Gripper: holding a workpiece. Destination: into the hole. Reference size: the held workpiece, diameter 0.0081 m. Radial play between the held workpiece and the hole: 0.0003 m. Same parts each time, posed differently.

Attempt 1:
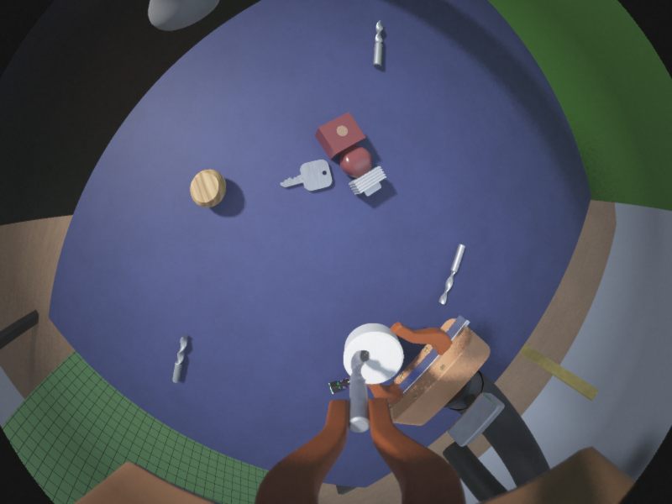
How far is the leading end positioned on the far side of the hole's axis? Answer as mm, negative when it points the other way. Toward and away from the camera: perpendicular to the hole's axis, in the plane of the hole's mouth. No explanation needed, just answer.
-2.4
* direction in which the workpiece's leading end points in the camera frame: [0.07, 0.03, 1.00]
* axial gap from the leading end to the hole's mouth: 3.7 mm

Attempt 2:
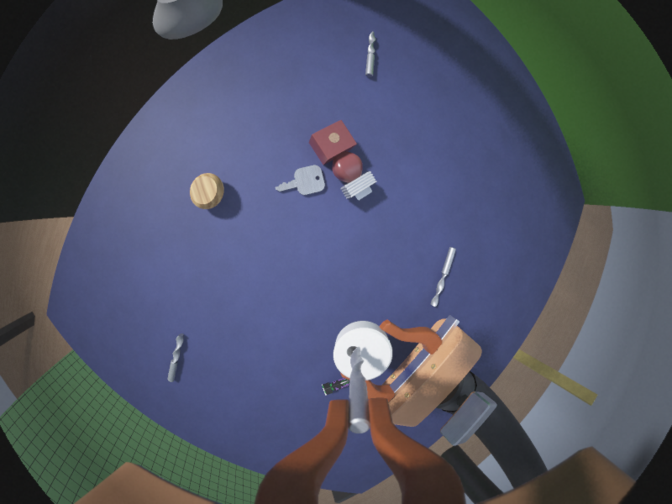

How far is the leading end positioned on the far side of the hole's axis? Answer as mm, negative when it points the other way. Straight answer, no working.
-3.2
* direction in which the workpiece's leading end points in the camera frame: [0.07, -0.02, 1.00]
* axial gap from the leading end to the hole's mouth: 8.2 mm

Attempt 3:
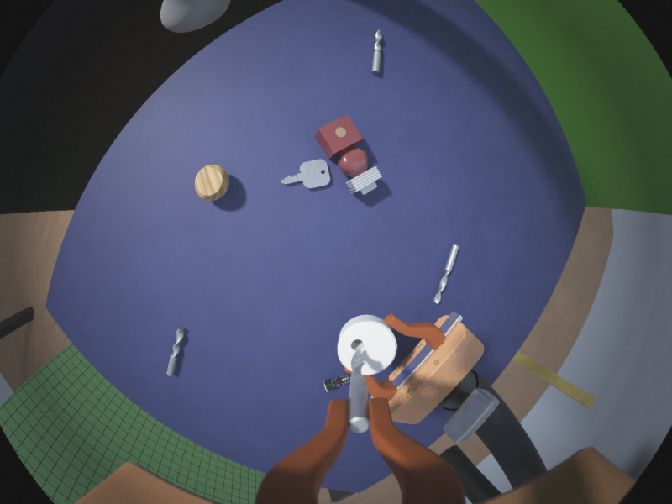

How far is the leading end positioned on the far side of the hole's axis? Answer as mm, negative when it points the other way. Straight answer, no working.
3.6
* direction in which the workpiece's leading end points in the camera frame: [0.08, 0.02, 1.00]
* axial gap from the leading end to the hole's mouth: 7.7 mm

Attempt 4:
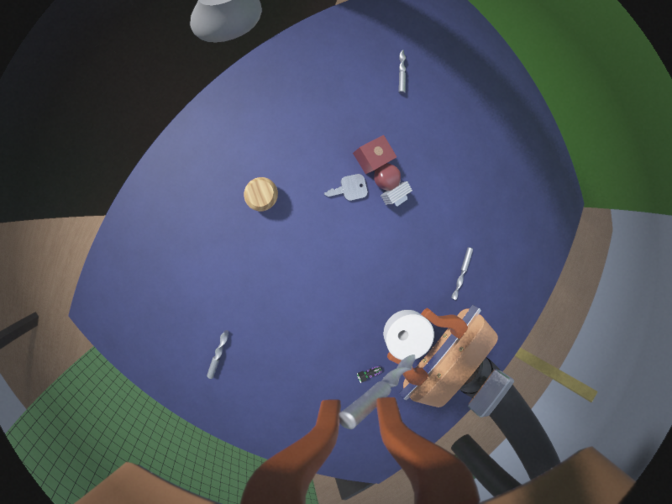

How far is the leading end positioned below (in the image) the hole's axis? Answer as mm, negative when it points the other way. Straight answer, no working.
0.5
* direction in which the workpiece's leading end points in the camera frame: [0.61, 0.03, 0.79]
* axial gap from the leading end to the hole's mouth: 45.7 mm
